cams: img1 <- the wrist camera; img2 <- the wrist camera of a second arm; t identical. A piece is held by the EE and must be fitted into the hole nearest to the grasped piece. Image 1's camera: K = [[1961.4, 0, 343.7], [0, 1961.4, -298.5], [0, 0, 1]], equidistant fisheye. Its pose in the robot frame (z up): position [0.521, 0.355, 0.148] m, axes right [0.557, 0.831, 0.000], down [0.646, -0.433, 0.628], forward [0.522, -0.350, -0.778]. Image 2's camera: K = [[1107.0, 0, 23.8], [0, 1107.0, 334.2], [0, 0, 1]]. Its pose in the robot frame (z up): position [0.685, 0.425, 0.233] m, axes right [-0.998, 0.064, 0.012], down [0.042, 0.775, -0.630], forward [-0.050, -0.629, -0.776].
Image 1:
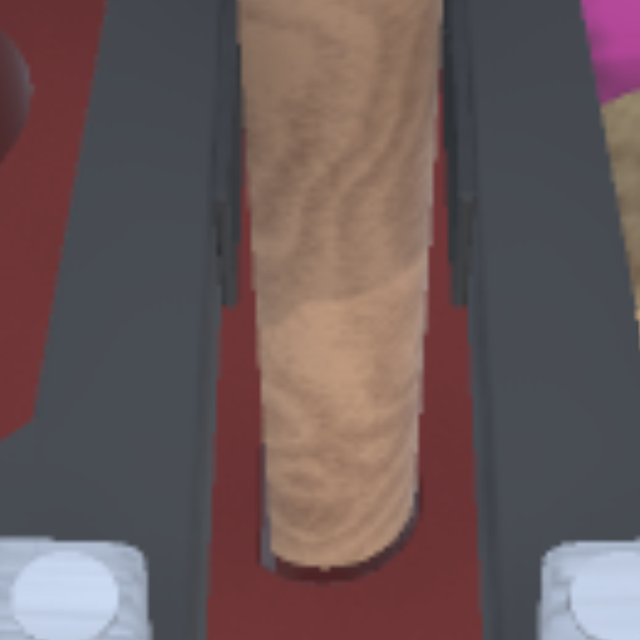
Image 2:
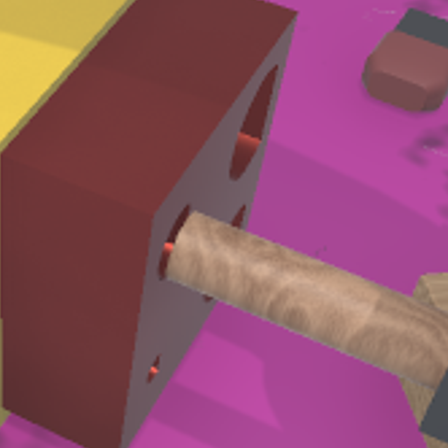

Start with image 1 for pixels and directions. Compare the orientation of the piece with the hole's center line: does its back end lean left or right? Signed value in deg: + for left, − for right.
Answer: 0
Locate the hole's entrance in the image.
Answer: (321, 495)
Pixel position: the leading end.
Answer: (324, 488)
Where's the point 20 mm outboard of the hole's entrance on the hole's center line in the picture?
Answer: (318, 371)
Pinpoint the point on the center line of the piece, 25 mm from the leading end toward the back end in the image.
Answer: (322, 327)
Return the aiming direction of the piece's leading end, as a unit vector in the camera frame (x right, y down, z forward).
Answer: [0.00, 0.78, 0.63]
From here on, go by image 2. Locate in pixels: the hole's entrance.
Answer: (175, 242)
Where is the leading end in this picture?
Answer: (182, 245)
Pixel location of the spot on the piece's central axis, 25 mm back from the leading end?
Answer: (298, 292)
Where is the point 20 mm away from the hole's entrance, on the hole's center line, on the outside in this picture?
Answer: (267, 279)
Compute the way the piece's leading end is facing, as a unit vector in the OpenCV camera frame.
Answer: [-0.86, -0.40, 0.31]
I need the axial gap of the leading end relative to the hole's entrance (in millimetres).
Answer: 2
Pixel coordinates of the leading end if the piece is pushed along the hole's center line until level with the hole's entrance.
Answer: (175, 242)
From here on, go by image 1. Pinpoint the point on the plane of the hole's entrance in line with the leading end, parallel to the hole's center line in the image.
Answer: (325, 497)
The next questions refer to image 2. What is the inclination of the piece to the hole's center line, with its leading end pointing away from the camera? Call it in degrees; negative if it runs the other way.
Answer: 0
